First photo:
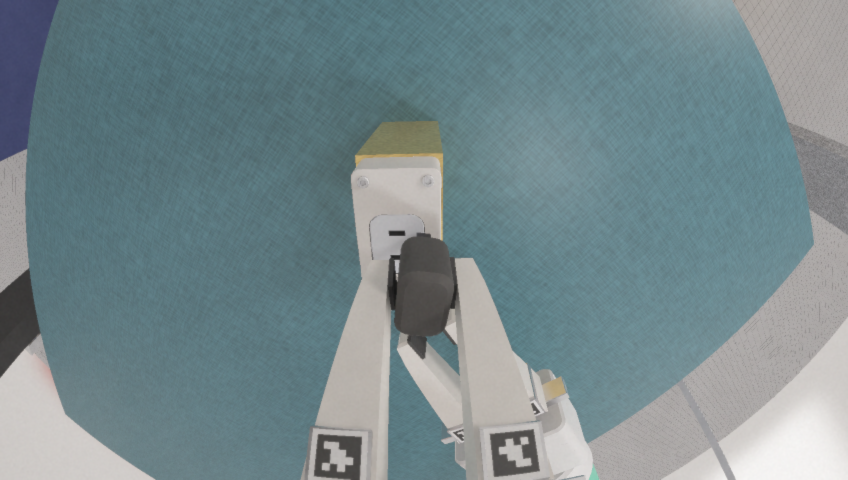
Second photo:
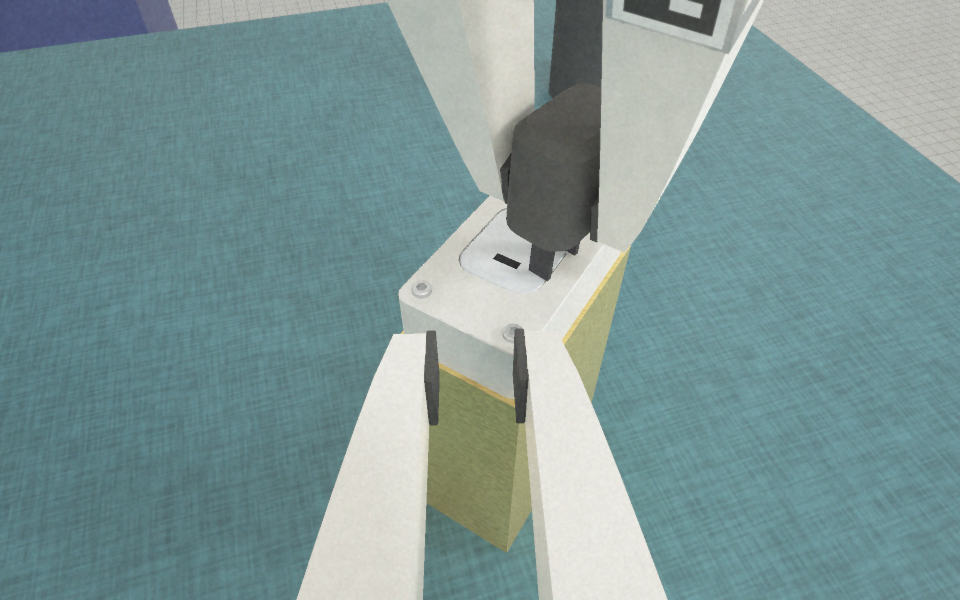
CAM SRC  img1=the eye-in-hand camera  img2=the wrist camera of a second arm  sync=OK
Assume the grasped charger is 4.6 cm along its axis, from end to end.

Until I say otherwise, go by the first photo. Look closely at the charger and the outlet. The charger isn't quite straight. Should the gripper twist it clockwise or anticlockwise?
anticlockwise
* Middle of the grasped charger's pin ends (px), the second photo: [553, 262]
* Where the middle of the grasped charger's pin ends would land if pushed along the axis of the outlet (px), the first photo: [421, 246]
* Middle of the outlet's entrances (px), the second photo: [518, 247]

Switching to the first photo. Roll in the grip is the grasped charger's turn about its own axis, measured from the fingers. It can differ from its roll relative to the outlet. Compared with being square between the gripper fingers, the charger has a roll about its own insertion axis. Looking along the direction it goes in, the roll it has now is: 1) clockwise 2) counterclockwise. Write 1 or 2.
1
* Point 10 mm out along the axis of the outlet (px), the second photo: [520, 220]

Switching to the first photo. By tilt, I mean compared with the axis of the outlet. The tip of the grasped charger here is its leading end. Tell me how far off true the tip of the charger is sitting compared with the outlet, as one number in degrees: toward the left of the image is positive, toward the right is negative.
2°

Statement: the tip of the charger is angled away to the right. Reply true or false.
false
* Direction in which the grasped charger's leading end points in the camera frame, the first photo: [-0.02, -0.47, 0.88]
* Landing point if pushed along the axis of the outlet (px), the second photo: [553, 263]
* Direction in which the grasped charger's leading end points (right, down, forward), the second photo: [-0.03, 0.65, 0.76]
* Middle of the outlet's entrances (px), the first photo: [397, 245]

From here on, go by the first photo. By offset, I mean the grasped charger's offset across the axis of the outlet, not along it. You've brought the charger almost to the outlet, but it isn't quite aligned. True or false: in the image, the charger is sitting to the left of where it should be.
False

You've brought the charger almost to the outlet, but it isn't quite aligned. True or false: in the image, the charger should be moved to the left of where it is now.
True
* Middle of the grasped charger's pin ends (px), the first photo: [421, 246]
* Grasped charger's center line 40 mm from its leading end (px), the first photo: [422, 299]
